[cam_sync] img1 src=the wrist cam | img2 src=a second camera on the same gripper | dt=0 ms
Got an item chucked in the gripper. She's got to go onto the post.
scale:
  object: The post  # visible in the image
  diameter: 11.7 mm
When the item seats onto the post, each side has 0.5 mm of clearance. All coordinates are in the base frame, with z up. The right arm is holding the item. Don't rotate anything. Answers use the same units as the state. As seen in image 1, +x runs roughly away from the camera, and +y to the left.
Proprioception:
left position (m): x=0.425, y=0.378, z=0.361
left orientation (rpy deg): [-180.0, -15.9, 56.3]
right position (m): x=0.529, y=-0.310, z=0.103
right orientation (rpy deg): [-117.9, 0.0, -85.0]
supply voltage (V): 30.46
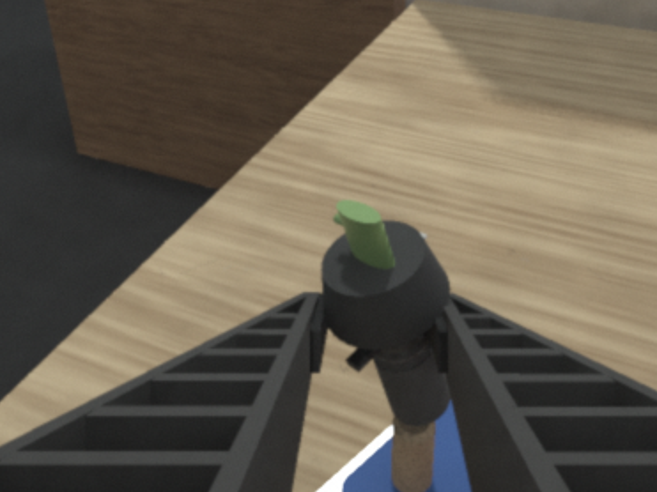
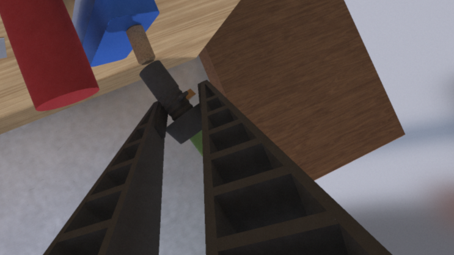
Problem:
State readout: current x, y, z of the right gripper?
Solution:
x=0.529, y=-0.310, z=0.103
